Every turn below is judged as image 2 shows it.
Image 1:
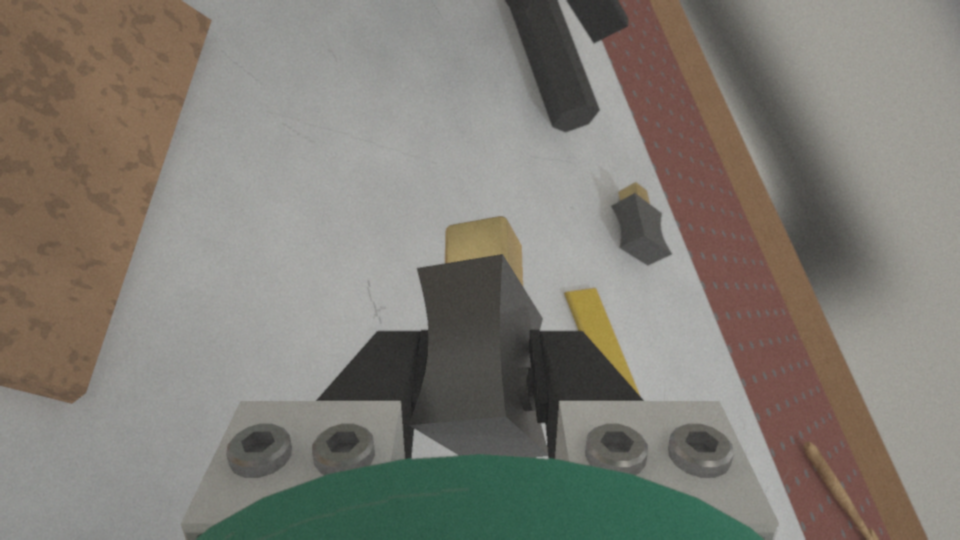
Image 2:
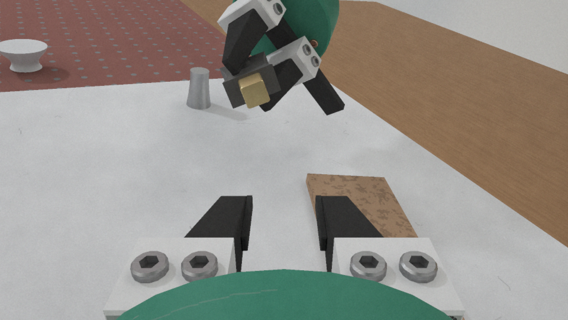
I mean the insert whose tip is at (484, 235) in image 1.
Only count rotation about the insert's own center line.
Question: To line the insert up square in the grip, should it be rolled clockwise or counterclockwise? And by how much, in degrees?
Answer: counterclockwise, 19°
